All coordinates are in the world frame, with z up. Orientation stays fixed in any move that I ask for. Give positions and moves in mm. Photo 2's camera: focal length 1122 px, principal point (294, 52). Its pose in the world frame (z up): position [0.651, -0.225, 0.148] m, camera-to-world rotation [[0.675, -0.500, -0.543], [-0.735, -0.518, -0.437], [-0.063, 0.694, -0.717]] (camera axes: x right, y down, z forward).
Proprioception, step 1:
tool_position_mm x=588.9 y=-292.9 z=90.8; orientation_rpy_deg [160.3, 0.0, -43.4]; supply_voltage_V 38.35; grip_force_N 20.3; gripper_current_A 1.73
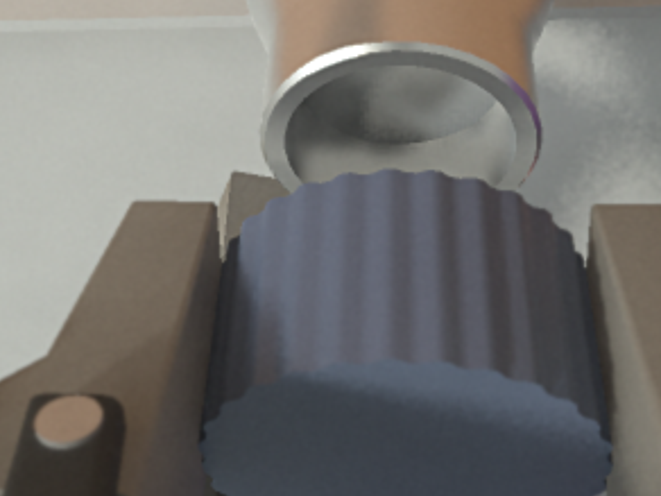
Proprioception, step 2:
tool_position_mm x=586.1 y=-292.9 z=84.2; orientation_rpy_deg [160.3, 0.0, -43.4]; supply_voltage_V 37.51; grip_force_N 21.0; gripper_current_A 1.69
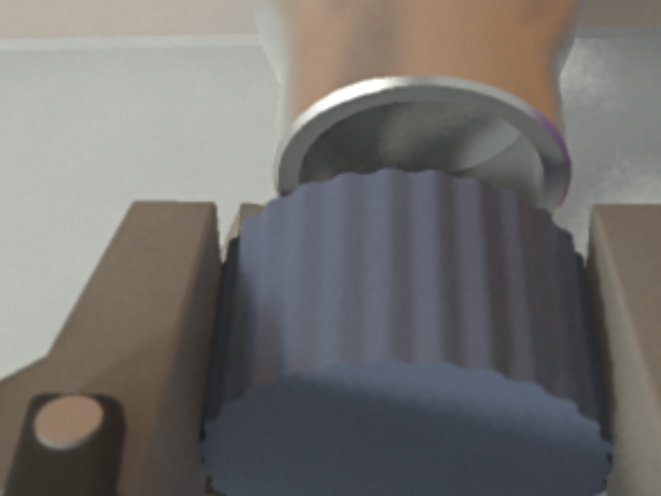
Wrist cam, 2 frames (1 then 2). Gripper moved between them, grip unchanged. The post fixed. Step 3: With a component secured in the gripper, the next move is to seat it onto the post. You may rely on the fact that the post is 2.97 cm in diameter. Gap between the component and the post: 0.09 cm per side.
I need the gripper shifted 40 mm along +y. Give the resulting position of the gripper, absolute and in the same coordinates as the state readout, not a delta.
x=586.1 y=-252.9 z=84.2
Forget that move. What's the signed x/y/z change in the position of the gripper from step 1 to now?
x=-2.8 y=0.0 z=-6.6
